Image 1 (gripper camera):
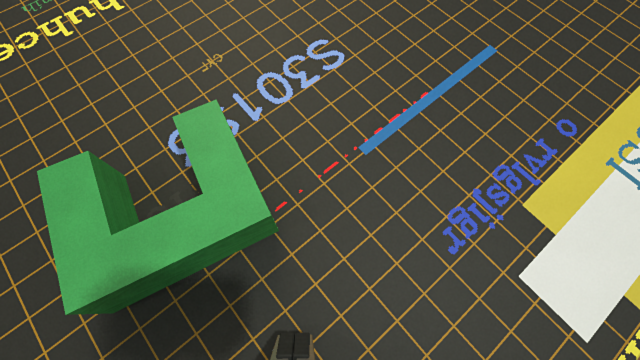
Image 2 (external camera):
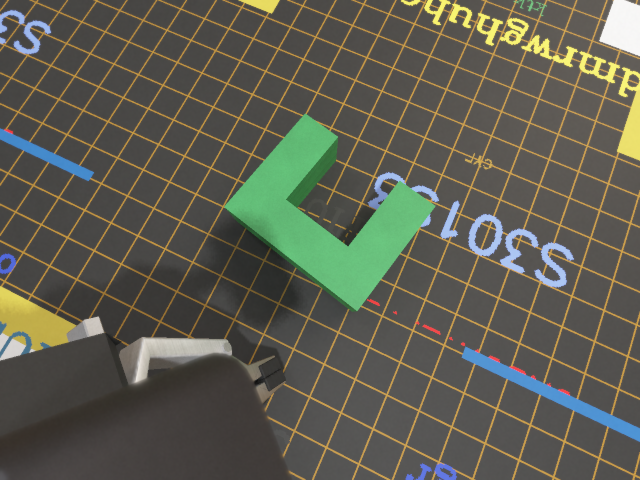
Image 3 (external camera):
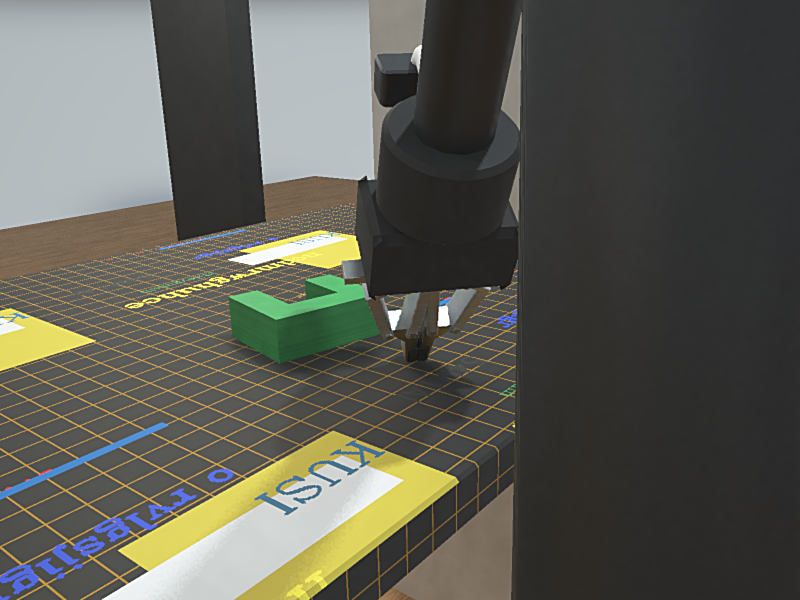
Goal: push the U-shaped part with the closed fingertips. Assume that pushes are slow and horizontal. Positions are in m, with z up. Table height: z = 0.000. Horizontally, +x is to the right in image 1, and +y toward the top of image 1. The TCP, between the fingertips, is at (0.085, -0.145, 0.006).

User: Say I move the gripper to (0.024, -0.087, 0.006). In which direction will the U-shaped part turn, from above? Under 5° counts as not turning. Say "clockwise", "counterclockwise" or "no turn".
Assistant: no turn

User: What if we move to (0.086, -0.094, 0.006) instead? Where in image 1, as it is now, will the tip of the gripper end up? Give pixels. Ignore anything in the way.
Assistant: (301, 236)

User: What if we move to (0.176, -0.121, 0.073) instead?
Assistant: (605, 284)
